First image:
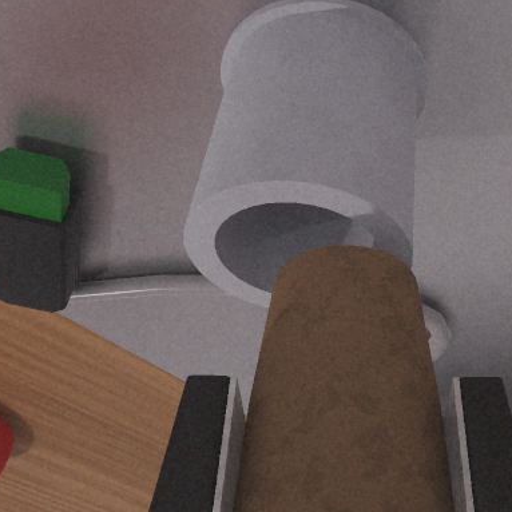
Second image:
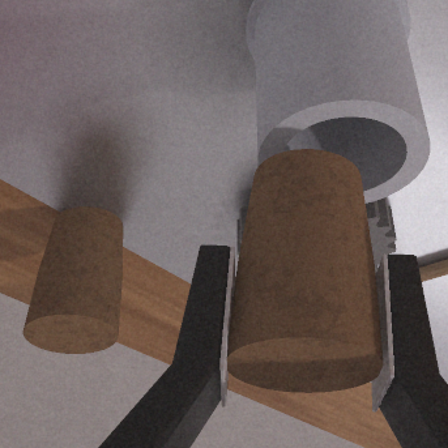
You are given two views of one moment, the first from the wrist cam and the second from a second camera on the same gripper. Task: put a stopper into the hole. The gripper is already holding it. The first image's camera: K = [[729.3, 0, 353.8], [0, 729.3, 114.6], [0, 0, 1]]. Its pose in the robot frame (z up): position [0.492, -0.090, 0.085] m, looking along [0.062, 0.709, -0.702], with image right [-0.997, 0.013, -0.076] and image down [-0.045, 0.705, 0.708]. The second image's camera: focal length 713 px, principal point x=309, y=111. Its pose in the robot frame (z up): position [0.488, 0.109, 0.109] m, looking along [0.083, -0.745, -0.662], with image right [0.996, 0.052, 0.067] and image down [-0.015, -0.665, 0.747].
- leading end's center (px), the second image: x=307, y=180
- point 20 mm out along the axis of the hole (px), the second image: x=355, y=248
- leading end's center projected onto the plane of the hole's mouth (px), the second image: x=305, y=158
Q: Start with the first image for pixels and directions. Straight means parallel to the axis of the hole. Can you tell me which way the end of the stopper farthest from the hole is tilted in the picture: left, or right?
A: Right
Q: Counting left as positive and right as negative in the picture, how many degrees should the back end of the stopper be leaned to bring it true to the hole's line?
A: 4°
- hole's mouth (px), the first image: x=297, y=254
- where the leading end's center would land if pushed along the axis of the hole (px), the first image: x=348, y=258
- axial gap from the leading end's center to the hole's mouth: 5 mm
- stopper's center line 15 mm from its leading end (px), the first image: x=344, y=391
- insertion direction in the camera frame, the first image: [0.08, -0.71, 0.70]
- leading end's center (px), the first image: x=345, y=289
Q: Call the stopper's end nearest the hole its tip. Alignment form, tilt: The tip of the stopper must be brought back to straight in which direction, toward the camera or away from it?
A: The tip must be brought back 3° toward the camera.
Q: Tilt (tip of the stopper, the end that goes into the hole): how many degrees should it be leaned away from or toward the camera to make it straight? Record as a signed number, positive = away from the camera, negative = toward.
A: -3°
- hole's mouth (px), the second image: x=344, y=158
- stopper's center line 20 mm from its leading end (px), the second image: x=305, y=278
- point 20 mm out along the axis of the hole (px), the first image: x=277, y=387
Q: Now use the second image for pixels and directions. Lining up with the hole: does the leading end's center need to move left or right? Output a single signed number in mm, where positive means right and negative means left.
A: +7
